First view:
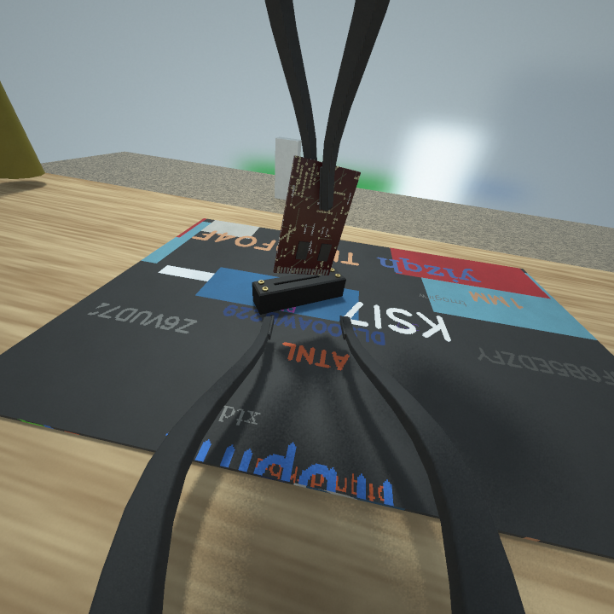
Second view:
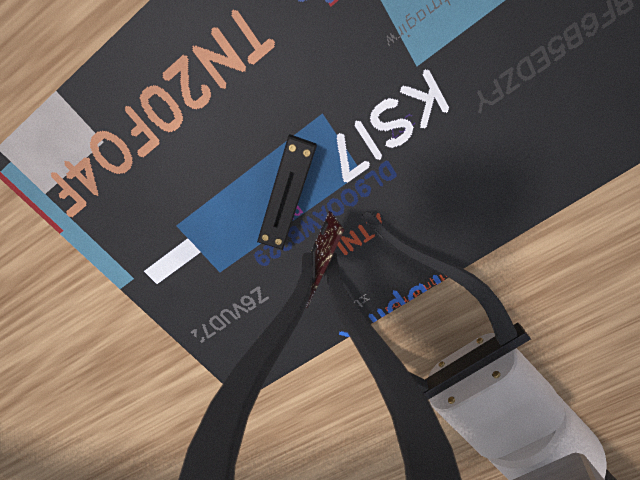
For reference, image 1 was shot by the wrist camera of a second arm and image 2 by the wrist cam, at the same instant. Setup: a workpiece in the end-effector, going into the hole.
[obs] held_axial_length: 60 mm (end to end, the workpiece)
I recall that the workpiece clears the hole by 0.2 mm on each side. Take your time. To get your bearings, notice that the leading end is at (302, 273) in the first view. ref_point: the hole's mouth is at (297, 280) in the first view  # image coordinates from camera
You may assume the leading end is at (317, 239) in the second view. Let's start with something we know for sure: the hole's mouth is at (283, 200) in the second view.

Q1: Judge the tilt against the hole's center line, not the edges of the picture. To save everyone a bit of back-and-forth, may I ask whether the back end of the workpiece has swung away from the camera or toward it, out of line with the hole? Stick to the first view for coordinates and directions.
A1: Away
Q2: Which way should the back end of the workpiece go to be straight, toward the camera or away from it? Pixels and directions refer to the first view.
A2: Toward the camera, by 5.8°.
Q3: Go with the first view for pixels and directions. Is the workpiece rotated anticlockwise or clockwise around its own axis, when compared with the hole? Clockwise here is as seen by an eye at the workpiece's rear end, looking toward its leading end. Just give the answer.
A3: clockwise
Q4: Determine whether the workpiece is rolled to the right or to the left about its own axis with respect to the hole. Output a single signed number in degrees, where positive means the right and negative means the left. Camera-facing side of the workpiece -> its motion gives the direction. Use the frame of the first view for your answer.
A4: -6.0
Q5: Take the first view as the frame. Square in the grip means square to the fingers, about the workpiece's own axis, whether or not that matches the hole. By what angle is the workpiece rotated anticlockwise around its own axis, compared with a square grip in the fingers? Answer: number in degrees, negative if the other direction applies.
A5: -24.4
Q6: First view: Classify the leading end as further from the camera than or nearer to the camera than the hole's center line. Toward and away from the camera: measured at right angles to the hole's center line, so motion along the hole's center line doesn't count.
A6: nearer
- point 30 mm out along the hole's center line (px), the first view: (300, 242)
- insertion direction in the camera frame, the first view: [-0.09, 0.78, 0.62]
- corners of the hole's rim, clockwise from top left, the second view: (290, 172), (293, 173), (276, 227), (273, 226)
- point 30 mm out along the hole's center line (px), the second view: (279, 215)
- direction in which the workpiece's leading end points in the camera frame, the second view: [-0.05, -0.20, 0.98]
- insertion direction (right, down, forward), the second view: [-0.02, -0.36, 0.93]
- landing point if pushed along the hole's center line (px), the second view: (316, 227)
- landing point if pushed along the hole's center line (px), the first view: (299, 302)
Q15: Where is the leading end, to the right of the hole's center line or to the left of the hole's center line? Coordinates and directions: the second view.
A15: right
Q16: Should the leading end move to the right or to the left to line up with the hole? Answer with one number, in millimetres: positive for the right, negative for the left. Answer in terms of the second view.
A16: -22.4
